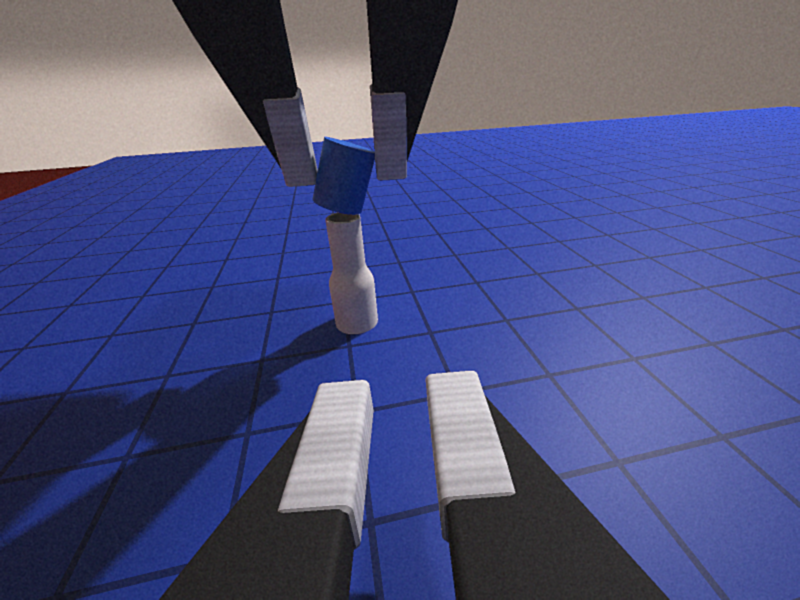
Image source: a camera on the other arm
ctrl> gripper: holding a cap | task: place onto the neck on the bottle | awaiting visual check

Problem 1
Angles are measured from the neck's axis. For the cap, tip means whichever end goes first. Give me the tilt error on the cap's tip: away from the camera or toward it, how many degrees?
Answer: Toward the camera, 3°
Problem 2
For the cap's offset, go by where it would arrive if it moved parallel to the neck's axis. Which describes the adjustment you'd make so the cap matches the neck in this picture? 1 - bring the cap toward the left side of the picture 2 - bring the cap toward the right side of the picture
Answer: 2
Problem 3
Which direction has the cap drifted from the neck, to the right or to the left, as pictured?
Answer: It has drifted to the left.
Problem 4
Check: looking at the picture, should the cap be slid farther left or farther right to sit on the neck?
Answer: Farther right
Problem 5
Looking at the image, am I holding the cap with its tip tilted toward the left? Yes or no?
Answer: Yes
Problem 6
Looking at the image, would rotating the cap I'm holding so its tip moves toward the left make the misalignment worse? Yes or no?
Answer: Yes
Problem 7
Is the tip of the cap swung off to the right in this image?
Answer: No.
